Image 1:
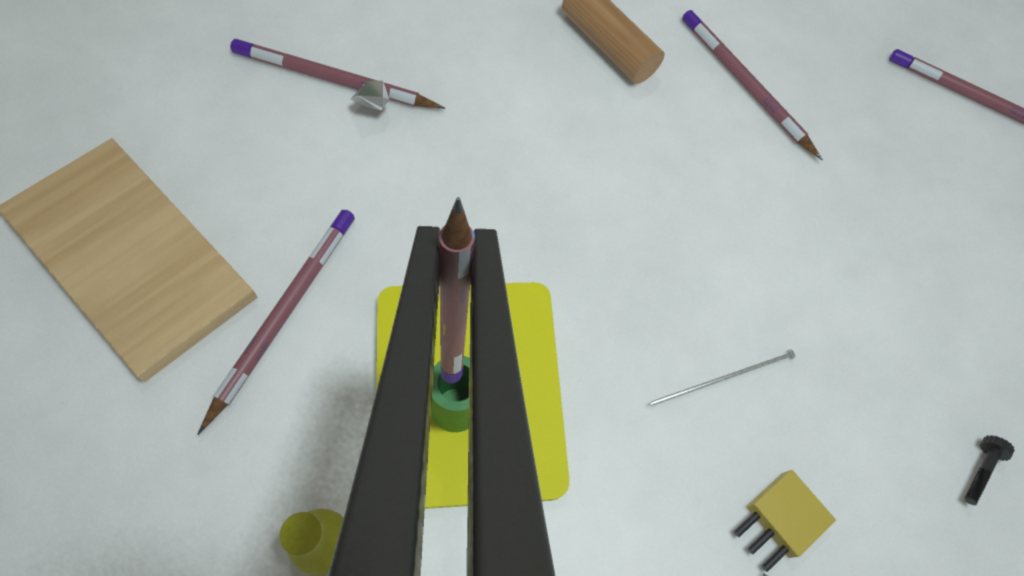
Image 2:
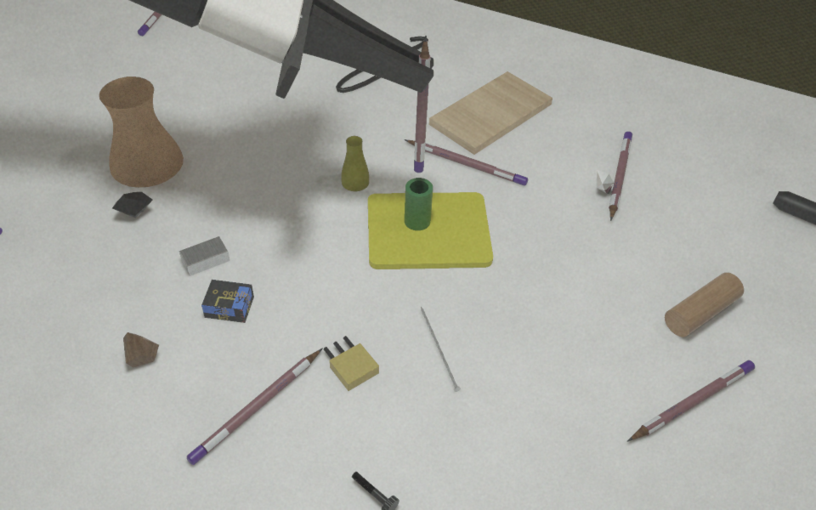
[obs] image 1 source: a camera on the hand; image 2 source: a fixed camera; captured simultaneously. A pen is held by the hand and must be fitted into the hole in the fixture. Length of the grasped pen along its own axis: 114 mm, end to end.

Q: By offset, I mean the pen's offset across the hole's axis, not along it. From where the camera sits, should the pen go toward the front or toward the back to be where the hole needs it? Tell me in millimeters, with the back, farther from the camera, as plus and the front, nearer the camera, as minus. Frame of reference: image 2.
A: -2.1 mm
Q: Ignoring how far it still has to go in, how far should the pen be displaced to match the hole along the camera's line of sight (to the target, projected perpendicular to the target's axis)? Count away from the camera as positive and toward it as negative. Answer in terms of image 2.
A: -2.1 mm
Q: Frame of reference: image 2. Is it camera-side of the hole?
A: No.
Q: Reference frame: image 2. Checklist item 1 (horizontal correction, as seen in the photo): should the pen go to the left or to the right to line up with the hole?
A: Right
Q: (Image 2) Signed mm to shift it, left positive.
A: -1.1 mm
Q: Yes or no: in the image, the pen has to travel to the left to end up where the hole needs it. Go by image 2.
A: No
